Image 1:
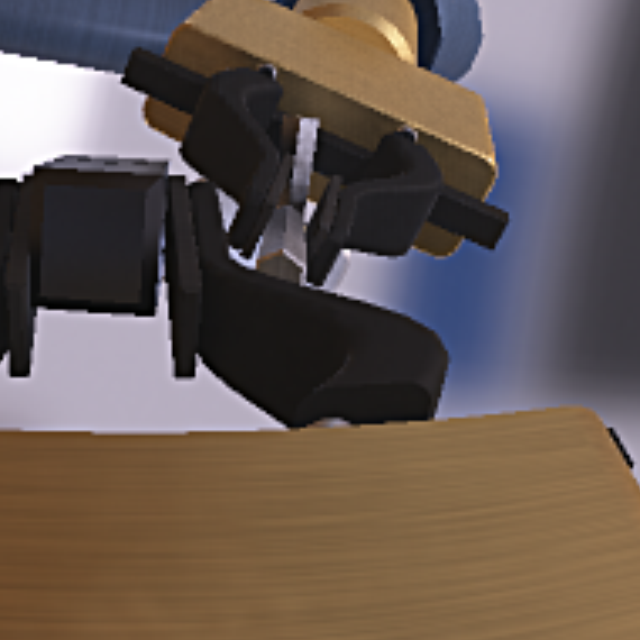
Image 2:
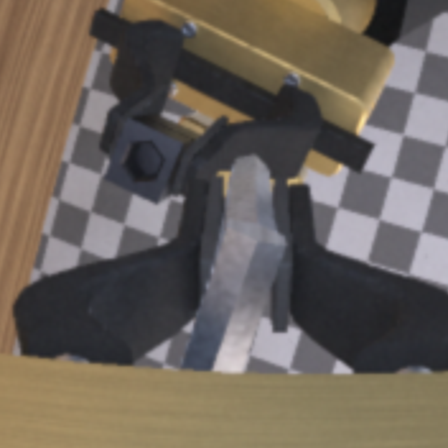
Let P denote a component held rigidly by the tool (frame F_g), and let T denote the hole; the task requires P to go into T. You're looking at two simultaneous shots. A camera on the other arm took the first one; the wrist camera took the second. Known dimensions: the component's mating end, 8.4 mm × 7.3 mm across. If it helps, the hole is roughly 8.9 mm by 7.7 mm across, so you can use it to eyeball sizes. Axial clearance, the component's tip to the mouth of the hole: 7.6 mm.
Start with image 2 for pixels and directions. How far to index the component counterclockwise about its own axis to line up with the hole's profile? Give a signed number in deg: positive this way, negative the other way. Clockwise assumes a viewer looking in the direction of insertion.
-5
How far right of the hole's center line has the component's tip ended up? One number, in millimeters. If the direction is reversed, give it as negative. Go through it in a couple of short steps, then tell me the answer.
Leading end at x=249, y=173, hole at x=142, y=161
Gap along the axis ≈ 7.6 mm
Pushed straight in, it lands at x=252, y=169
Its miss has a component of 110.4 px right
Scale that way ≈ 4.44 px/mm
Offset = 110.4 / 4.44 = 24.9 mm
Answer: 24.9
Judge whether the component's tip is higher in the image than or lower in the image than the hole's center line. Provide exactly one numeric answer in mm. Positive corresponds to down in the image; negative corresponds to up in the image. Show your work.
Leading end at x=249, y=173, hole at x=142, y=161
Gap along the axis ≈ 7.6 mm
Pushed straight in, it lands at x=252, y=169
Its miss has a component of 6.0 px down in the image
Scale that way ≈ 4.51 px/mm
Offset = 6.0 / 4.51 = 1.3 mm
Answer: 1.3
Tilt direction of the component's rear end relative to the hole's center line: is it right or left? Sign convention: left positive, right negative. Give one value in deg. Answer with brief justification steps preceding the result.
Leading end at x=249, y=173
50 mm back along its center line: x=247, y=235
If it were straight, that would be at x=212, y=215
The difference has a component of 34.2 px right
At about 7.08 px/mm, that's 34.2 / 7.08 = 4.8 mm
Its rear end leans asin(4.8 / 50) = 6° that way, so its leading end points left
Answer: -6
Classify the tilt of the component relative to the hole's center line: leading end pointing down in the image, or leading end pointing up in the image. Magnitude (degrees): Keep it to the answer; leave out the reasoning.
Up, 3°
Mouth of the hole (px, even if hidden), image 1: x=114, y=214
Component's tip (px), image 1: x=279, y=277
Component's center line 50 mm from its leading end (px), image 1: x=284, y=230
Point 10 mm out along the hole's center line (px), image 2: x=130, y=166
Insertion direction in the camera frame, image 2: [0.06, 0.02, 1.00]
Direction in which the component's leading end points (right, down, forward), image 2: [-0.04, -0.04, 1.00]
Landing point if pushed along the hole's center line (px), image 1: x=284, y=287
